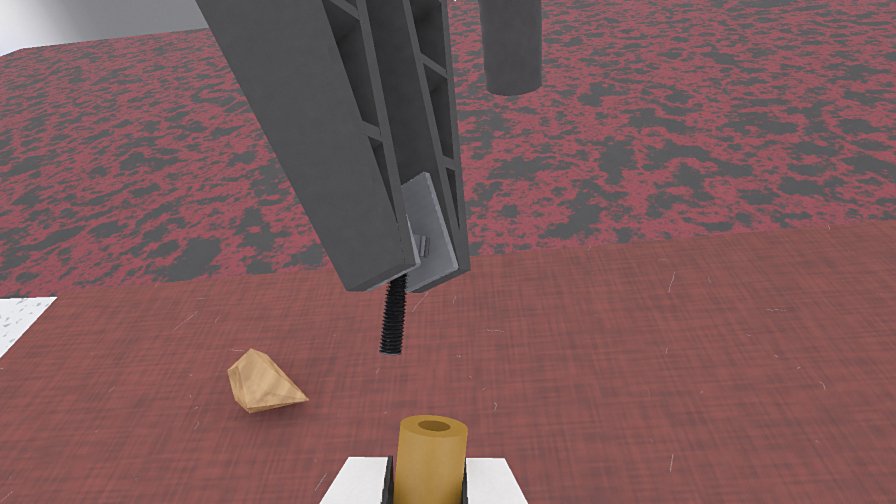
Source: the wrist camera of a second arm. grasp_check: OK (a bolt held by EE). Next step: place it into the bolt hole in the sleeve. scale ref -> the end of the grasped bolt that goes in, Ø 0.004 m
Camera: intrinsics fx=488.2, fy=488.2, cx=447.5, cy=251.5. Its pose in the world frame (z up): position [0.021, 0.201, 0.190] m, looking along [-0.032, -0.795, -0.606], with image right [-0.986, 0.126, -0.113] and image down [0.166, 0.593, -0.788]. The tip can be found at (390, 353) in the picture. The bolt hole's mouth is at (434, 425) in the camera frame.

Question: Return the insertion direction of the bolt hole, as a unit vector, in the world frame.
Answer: [0.26, 0.61, -0.75]
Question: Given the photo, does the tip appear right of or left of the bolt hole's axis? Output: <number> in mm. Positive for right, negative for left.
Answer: -8.5
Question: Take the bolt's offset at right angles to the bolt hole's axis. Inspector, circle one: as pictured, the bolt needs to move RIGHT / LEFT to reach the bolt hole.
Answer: Right
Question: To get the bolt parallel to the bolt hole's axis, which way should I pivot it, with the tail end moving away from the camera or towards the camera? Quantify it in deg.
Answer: 0°
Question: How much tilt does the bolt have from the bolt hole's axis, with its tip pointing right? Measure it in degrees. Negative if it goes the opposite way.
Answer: 0
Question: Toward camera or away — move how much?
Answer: 3.3 mm toward the camera.
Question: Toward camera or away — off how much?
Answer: 3.3 mm away from the camera.
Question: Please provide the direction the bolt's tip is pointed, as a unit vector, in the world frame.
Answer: [0.26, 0.60, -0.75]
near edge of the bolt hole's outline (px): (434, 431)
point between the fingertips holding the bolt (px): (412, 280)
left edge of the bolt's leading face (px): (378, 352)
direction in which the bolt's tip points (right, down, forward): [-0.10, 0.99, -0.03]
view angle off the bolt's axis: 80°
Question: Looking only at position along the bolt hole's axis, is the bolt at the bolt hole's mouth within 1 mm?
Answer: no
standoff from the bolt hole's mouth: 10.5 mm
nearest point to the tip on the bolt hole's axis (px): (440, 361)
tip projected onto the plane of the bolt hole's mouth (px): (384, 415)
